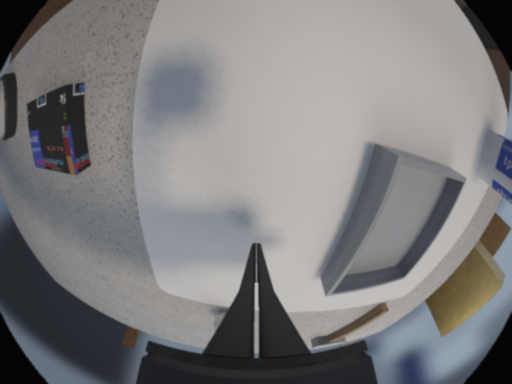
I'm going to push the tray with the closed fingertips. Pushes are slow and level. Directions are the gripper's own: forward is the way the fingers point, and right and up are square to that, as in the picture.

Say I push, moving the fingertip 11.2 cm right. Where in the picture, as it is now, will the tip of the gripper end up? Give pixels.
(396, 232)

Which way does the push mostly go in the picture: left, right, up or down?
right

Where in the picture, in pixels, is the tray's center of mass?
(397, 231)

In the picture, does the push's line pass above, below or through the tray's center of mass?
Through it

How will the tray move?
It slides along with almost no turn.

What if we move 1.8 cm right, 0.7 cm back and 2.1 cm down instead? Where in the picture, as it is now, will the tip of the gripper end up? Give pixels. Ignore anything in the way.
(283, 271)
